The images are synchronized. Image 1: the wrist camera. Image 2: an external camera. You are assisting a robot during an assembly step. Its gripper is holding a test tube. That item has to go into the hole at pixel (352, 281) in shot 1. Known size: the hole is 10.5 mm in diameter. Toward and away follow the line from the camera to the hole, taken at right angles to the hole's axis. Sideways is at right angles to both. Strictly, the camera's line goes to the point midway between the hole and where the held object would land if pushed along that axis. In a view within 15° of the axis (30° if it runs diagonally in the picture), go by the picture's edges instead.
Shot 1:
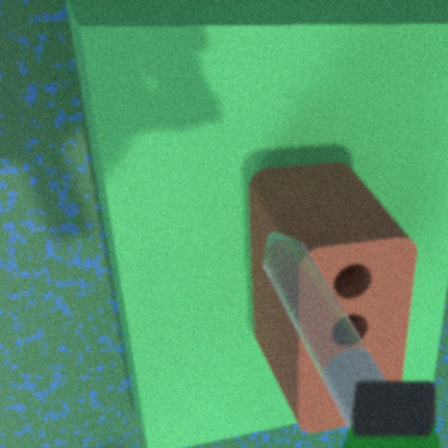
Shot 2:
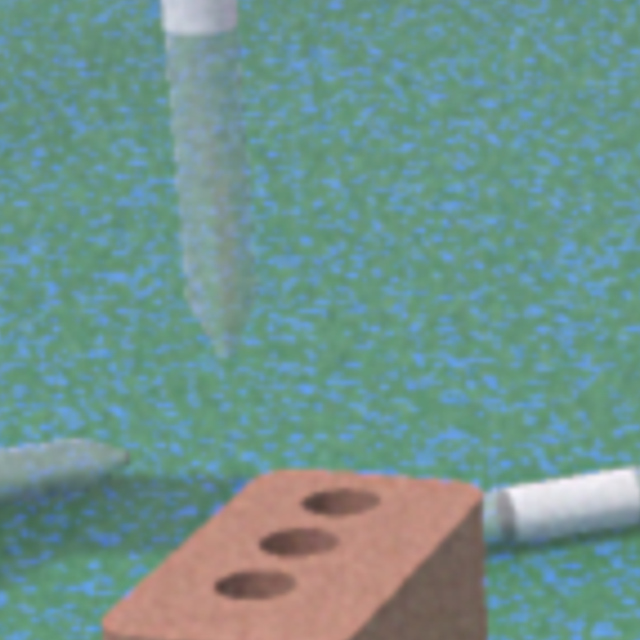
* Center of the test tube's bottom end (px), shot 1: (273, 237)
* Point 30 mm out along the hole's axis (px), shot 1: (400, 349)
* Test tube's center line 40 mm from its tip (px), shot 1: (336, 348)
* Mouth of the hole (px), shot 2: (340, 502)
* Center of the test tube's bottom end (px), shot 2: (226, 354)
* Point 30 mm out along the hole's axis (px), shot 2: (330, 284)
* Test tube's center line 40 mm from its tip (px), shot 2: (204, 71)
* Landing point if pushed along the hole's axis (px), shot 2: (231, 434)
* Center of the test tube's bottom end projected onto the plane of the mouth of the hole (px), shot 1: (258, 212)

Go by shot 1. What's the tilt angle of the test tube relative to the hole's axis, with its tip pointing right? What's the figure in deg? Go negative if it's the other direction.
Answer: +1

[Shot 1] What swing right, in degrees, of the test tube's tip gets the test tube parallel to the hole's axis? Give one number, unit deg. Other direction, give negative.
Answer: -1

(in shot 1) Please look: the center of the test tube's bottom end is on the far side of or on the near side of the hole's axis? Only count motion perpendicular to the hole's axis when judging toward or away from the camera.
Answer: Near side

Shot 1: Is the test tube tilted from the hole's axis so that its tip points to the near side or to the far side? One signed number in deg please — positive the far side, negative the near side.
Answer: -1

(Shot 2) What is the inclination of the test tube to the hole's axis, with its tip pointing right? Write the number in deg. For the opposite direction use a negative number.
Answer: +1

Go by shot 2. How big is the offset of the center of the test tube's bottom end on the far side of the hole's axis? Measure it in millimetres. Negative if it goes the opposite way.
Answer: +29
